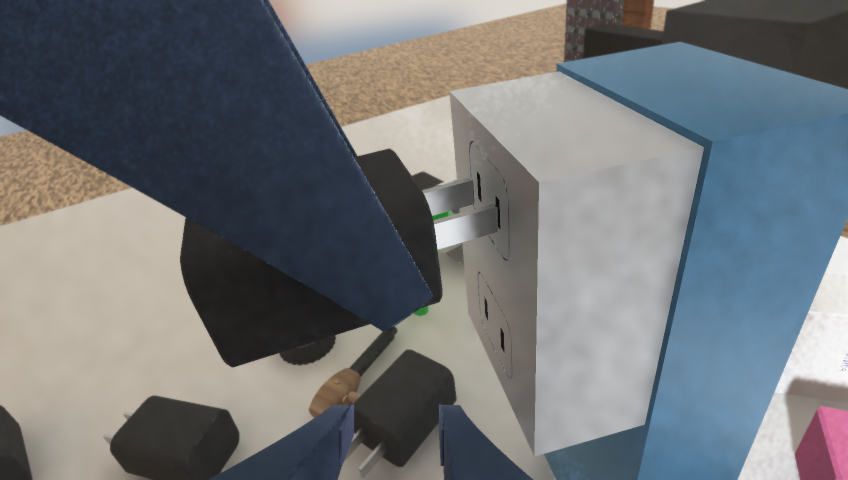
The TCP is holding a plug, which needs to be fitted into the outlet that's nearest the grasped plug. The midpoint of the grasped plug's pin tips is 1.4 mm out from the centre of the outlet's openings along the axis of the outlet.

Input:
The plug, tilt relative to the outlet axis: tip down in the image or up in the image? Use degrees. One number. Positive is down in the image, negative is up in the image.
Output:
-3

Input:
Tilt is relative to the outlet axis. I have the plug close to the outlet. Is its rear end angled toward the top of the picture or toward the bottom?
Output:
Bottom

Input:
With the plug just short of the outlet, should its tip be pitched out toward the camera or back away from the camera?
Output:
Out toward the camera

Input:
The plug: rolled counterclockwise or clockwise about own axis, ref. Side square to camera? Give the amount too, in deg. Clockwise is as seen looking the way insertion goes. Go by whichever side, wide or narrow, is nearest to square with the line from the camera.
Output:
34 deg clockwise

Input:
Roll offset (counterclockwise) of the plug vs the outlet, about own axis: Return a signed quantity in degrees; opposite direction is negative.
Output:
-2

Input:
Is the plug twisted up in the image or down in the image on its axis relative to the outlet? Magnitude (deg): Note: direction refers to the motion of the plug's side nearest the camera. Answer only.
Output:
2 deg down

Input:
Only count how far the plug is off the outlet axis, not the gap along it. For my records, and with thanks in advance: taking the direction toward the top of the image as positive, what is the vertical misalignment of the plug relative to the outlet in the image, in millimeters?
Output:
-0.7 mm

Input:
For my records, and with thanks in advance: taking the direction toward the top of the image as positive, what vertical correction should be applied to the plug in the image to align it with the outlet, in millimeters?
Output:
+0.7 mm
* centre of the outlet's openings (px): (488, 199)
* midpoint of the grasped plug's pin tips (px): (484, 203)
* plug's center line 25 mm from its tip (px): (375, 234)
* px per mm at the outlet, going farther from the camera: 1.2
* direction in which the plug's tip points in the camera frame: [0.94, -0.27, 0.20]
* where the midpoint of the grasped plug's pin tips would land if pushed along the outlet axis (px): (490, 202)
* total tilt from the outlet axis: 5 deg
